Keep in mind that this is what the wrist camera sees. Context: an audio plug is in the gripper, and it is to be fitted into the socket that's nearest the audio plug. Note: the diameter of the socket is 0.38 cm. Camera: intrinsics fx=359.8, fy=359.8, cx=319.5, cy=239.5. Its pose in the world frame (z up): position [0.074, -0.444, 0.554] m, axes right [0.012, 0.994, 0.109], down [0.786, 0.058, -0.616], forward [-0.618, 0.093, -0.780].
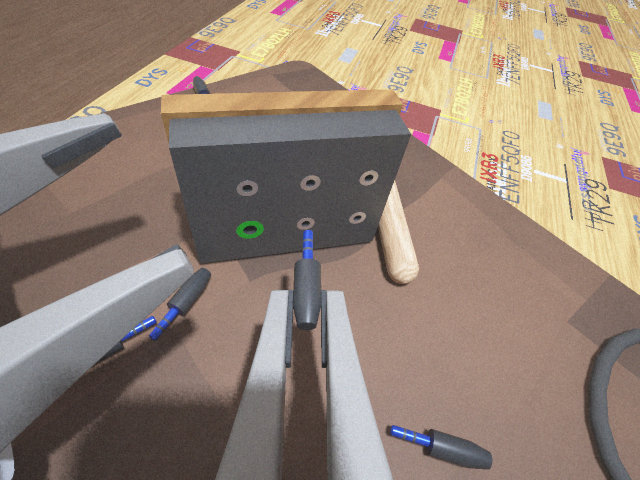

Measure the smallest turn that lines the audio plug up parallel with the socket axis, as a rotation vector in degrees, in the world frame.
[0, -1, 13]
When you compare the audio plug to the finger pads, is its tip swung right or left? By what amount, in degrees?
0°
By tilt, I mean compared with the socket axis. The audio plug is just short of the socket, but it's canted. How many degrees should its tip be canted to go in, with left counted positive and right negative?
+13°
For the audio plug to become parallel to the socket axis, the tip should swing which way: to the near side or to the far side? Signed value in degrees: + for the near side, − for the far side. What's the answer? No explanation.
+3
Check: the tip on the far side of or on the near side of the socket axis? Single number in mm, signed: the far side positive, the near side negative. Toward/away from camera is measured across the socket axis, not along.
-1.9
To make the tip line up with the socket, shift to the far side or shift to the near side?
Far side
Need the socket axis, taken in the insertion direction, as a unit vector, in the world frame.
[-0.97, -0.22, 0.00]
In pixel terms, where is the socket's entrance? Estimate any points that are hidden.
(310, 183)
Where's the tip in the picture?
(308, 231)
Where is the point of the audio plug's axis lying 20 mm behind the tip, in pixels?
(307, 281)
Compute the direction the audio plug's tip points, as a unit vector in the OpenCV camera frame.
[-0.01, -0.79, 0.61]
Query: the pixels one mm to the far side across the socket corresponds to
1.8
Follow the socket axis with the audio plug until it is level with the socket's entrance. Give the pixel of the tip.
(294, 184)
